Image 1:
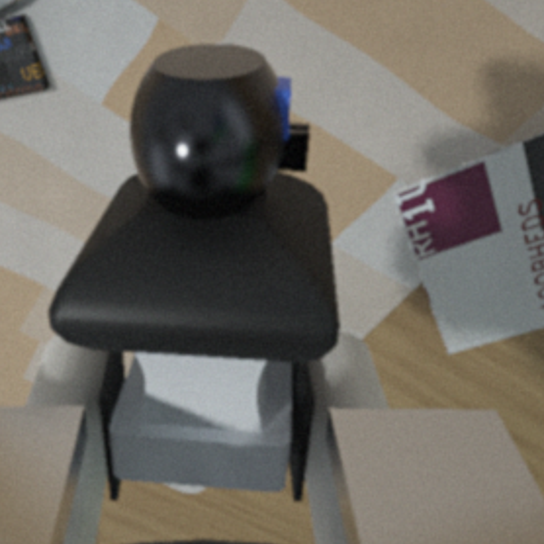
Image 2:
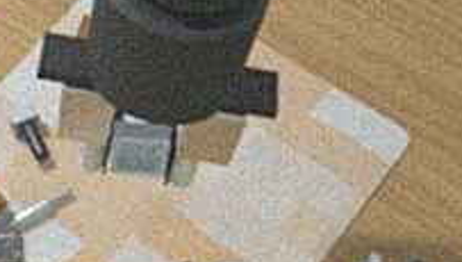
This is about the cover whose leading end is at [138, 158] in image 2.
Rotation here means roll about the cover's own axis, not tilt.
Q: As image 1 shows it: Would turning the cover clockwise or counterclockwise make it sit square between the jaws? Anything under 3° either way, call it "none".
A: counterclockwise
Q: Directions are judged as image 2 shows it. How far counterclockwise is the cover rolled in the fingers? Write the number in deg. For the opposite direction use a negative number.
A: 6
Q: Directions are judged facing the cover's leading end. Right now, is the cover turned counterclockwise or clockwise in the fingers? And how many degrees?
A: counterclockwise, 6°
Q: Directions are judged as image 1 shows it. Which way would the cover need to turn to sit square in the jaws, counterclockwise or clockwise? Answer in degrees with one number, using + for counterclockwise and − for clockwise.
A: 6
